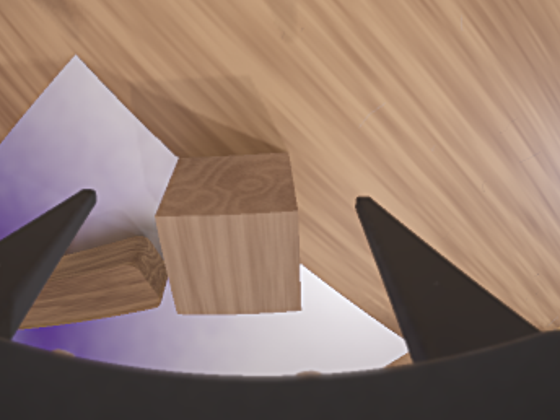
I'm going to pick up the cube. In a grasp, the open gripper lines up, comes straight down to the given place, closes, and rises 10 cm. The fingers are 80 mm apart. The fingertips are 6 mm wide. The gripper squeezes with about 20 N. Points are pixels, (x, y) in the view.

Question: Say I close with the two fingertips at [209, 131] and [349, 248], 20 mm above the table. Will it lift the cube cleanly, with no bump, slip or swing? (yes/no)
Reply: no
